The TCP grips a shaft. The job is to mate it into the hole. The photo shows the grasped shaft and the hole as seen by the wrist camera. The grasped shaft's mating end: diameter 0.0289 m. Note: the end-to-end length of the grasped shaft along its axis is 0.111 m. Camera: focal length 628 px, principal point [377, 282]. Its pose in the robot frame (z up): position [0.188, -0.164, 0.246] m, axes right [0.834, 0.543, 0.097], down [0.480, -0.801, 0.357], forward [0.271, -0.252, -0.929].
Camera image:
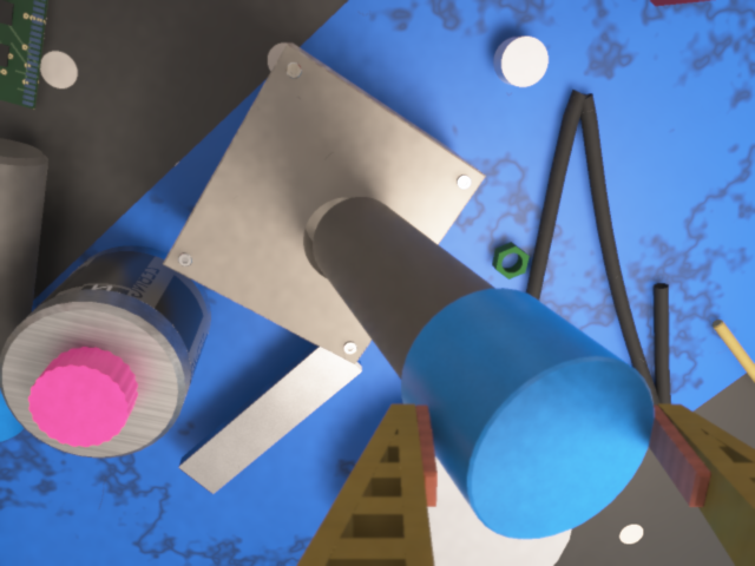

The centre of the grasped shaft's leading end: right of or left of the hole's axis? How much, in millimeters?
right, 2.3 mm
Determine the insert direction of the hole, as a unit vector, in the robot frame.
[0.00, 0.00, -1.00]
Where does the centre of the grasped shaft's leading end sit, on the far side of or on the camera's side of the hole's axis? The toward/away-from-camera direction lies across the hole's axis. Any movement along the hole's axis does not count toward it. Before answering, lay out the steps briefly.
Leading end at [355, 239], hole at [348, 241]
Gap along the axis ≈ 8.9 mm
Pushed straight in, it lands at [353, 231]
Its miss has a component of 8.4 px towards the camera
Scale that way ≈ 2.91 px/mm
Offset = 8.4 / 2.91 = 2.9 mm
Final answer: camera's side
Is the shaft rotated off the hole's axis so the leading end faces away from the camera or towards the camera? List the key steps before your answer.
Leading end at [355, 239]
50 mm back along its center line: [417, 302]
If it were straight, that would be at [369, 300]
The difference has a component of 14.3 px away from the camera
At about 3.76 px/mm, that's 14.3 / 3.76 = 3.8 mm
Its tail end leans asin(3.8 / 50) = 4° that way, so its leading end points towards the camera
Final answer: towards
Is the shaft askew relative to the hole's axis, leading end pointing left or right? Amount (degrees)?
left, 13°
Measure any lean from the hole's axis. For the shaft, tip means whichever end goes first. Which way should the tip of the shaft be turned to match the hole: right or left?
Right
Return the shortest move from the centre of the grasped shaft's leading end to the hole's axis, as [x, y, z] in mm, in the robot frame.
[0.3, -3.7, 0.0]
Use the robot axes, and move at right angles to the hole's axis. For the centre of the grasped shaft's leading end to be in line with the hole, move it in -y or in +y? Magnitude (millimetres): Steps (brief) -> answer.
Move right ≈ -2.3 mm, along [0.73, 0.68, 0.00]
Move away from the camera ≈ 2.9 mm, along [0.68, -0.73, 0.00]
y: -2.3 × 0.68 + 2.9 × -0.73 = -3.7 mm
Final answer: -y, 3.7 mm
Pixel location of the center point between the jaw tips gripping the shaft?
[534, 419]
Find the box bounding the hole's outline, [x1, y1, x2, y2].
[303, 197, 393, 283]
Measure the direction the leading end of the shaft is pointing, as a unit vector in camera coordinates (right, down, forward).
[-0.33, -0.37, 0.87]
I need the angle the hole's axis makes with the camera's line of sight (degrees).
17°
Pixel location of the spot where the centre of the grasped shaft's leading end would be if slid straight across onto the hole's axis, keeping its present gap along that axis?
[350, 249]
